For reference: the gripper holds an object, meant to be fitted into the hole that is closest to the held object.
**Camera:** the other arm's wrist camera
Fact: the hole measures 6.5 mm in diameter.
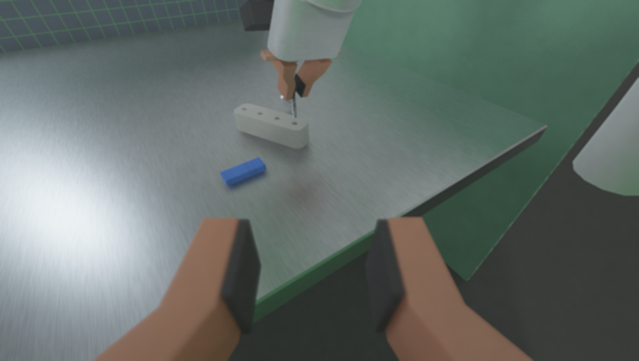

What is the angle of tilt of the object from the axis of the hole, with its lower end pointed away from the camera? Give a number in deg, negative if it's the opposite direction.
0.0
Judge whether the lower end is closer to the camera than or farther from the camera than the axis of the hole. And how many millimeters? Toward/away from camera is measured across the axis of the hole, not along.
Unclear from this view: somewhere between 3.0 mm closer and 8.0 mm farther. A closer look or another angle would help.
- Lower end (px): [295, 117]
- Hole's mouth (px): [295, 123]
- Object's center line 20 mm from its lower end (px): [293, 102]
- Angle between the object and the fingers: 21.7°
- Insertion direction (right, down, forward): [0.01, 0.73, 0.68]
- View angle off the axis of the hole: 59.6°
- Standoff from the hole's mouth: 7.8 mm
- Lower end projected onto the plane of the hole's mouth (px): [295, 123]
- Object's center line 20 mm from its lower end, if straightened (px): [293, 102]
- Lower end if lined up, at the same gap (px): [294, 117]
